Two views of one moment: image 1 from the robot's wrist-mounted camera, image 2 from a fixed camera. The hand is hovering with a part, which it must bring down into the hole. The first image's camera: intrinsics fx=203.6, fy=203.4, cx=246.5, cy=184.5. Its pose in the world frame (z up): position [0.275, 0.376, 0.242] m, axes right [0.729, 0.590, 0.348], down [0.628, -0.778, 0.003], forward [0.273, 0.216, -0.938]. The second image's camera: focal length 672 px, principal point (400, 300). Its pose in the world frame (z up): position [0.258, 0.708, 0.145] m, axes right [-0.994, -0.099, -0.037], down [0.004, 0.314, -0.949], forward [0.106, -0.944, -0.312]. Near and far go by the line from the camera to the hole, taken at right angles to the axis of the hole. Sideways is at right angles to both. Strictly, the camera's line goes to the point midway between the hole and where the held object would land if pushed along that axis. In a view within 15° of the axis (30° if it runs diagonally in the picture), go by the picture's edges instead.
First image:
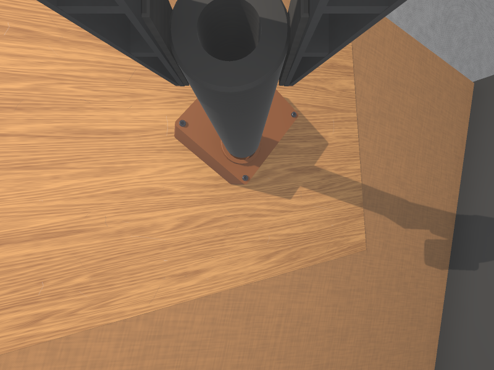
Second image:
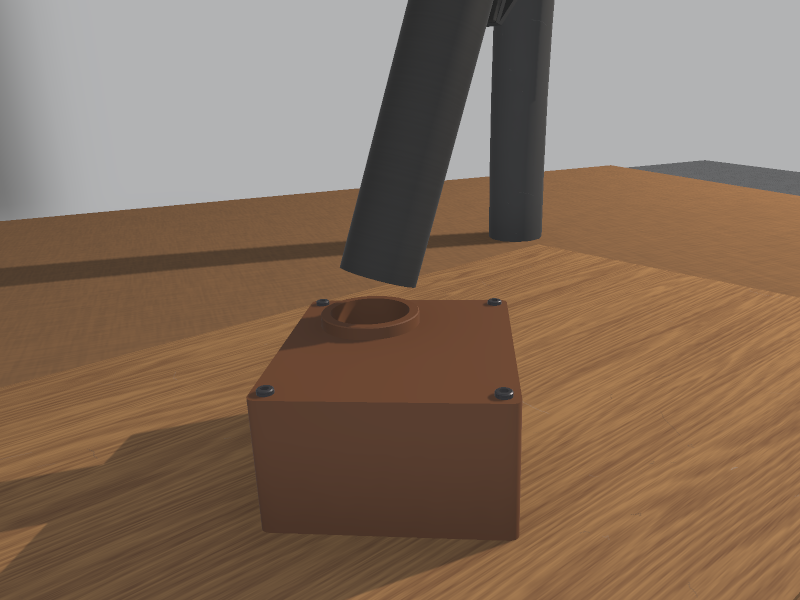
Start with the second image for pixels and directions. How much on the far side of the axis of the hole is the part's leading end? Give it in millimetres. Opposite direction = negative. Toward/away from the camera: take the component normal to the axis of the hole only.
2.5
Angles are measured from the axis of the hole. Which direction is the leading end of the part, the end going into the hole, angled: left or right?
left
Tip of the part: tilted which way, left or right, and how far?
17.6° to the left
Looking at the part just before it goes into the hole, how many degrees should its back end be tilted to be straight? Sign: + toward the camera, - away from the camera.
+10.4°
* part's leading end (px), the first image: (241, 139)
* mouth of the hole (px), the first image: (241, 142)
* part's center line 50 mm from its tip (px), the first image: (239, 123)
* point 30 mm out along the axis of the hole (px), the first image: (253, 136)
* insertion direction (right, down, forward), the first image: [-0.35, 0.00, 0.94]
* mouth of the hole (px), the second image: (370, 310)
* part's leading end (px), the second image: (377, 276)
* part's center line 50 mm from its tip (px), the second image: (409, 157)
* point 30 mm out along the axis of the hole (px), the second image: (366, 239)
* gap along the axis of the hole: 13.6 mm
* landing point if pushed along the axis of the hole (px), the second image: (379, 308)
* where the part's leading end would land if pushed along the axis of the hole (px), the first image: (237, 142)
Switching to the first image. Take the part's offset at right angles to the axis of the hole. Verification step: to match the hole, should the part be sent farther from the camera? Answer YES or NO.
YES
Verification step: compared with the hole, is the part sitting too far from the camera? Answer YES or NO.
NO
